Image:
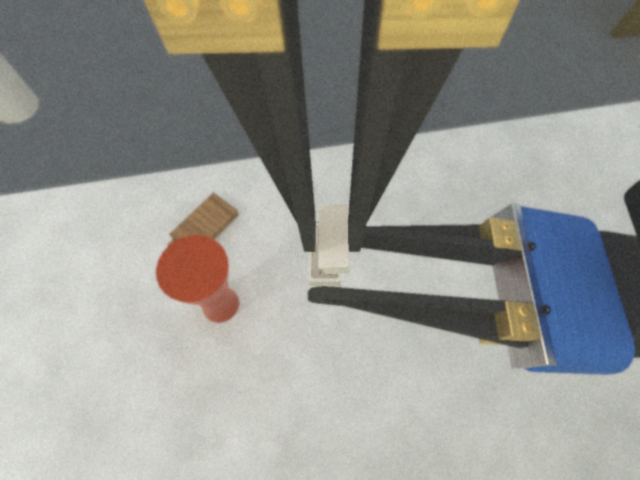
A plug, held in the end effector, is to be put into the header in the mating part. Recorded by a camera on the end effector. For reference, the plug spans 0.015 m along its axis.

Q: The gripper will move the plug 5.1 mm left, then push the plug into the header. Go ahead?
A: No. Tilt the plug's tail end 7 deg right and 6 deg to the far side, pivoting on its leading end. Then make that move, and slide it straight in.
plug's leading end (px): (336, 245)
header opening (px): (324, 251)
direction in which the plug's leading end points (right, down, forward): [0.14, 0.30, 0.94]
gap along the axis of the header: 6.0 mm
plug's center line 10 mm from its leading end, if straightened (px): (337, 236)
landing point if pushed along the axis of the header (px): (336, 251)
